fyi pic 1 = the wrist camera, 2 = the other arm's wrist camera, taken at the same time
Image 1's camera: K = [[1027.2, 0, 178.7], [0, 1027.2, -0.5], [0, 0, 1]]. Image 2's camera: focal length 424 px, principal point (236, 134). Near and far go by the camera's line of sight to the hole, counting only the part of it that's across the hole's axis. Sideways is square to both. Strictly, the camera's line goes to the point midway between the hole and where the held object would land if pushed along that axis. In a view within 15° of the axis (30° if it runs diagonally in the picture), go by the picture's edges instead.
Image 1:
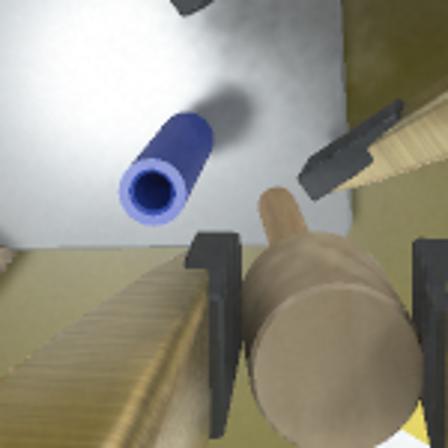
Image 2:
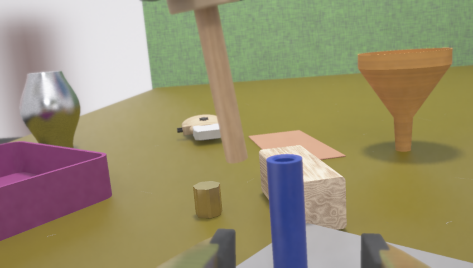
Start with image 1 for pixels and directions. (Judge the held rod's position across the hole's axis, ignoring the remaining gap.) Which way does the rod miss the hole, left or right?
right
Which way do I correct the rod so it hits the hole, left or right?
left
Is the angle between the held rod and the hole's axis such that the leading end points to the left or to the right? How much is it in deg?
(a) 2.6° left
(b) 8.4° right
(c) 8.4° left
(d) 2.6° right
c
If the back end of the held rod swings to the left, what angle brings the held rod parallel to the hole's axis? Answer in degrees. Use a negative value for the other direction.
8.4
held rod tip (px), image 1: (277, 205)
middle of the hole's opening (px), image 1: (152, 192)
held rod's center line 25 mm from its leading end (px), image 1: (297, 259)
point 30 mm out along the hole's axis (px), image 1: (115, 249)
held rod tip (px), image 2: (237, 158)
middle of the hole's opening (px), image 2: (284, 158)
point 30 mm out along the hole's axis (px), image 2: (278, 61)
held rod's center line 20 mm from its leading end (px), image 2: (222, 88)
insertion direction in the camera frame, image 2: [0.08, 0.98, 0.20]
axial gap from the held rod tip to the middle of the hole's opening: 0.0051 m
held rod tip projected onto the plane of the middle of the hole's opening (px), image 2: (238, 176)
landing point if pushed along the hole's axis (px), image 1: (278, 197)
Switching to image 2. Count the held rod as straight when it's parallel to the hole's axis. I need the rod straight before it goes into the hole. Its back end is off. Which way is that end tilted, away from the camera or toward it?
Toward the camera.
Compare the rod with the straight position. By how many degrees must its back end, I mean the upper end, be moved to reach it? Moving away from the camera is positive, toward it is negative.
+6.1°
